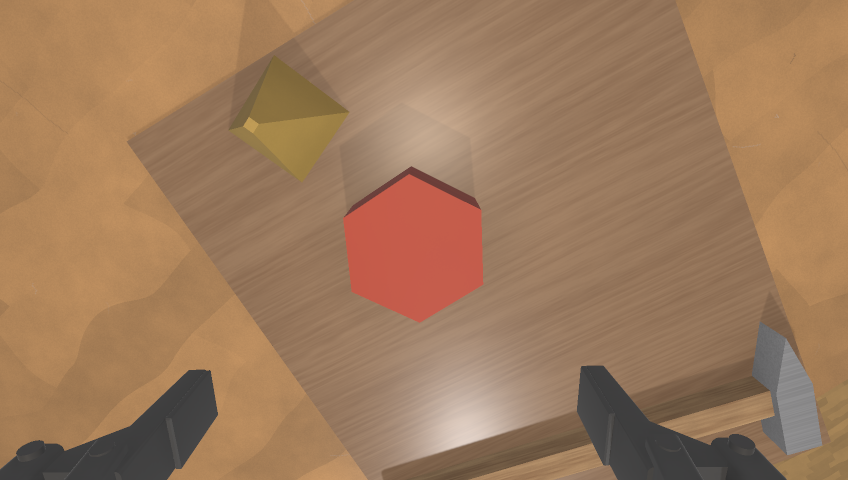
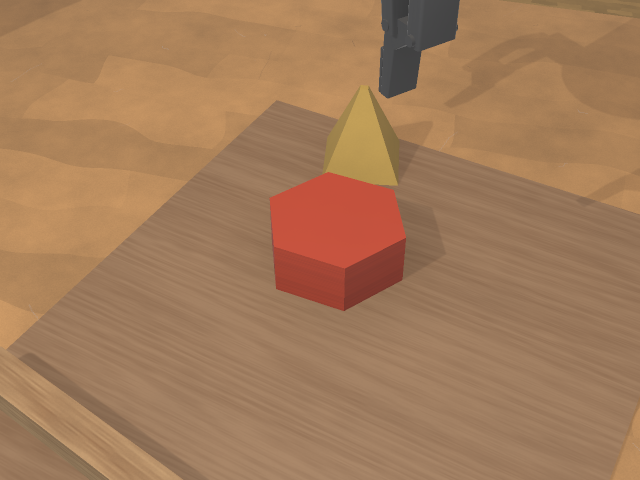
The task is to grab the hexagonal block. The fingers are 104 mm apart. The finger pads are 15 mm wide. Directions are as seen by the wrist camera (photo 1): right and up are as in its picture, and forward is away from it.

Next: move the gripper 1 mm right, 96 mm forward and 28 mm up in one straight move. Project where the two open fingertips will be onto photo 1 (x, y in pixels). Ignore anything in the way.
(304, 271) and (513, 268)

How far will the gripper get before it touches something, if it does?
All the way

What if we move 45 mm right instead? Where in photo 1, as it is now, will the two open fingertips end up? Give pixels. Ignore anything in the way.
(371, 392) and (736, 388)

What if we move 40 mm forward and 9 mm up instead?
(264, 332) and (541, 329)

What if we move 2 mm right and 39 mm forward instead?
(268, 357) and (549, 354)
